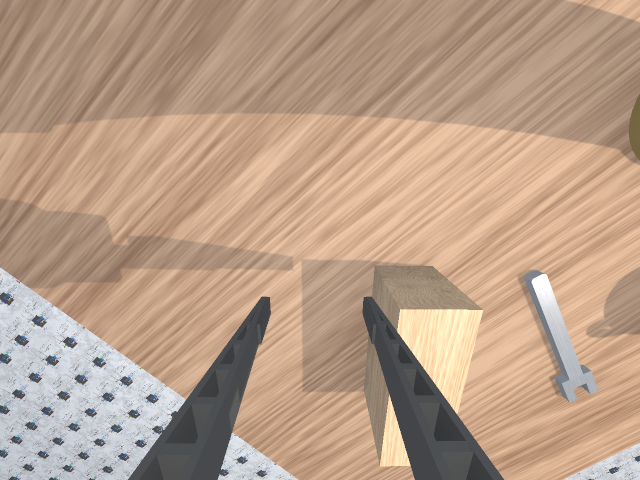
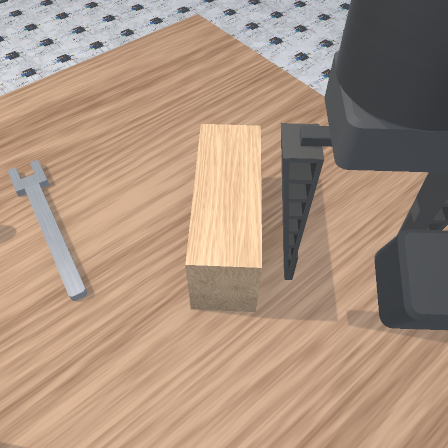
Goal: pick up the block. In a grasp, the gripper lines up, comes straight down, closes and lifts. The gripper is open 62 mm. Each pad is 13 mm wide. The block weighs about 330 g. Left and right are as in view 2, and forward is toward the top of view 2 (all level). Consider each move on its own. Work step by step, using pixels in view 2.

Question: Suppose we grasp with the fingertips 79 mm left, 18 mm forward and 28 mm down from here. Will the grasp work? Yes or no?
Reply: Open fingertips: [184, 270] and [263, 273]
Their height above the table: 33 mm
Way in: clear.
The fingers overlap it by 38 mm from their tips.
Width at the pads: 52 mm
Once gripped, the pads press on it head-on.
Weight: about 330 g
Center of mass: [227, 213], 56 mm horizontally from the middle of where it's gripped
The pads can hold that.
Answer: Yes

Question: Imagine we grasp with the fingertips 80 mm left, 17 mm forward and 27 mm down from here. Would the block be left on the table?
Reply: Open fingertips: [183, 270] and [262, 273]
Their height above the table: 33 mm
Way in: clear.
The fingers overlap it by 37 mm from their tips.
Width at the pads: 52 mm
Once gripped, the pads press on it head-on.
Weight: about 330 g
Center of mass: [227, 213], 56 mm horizontally from the middle of where it's gripped
The pads can hold that.
Answer: No.
